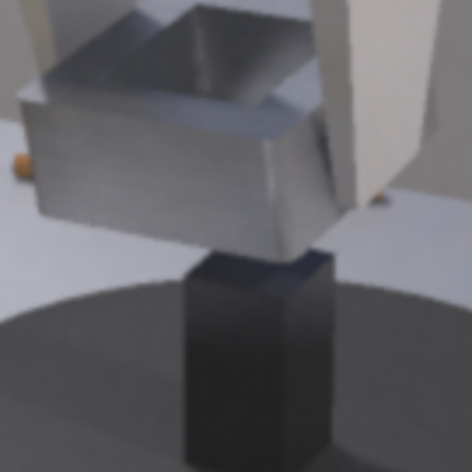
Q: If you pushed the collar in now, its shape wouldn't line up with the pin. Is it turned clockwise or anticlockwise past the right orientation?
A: It's turned clockwise past it.
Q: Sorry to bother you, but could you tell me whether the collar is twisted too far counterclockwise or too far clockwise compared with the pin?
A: Clockwise
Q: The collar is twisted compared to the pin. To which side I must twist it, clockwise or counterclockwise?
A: Counterclockwise
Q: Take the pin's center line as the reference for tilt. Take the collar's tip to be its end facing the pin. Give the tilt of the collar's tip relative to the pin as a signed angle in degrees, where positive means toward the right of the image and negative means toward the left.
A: +7°
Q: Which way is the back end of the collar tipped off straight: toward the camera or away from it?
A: The back end is tipped toward the camera.
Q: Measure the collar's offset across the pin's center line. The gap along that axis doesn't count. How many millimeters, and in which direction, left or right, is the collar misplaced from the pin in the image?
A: 3.1 mm, left
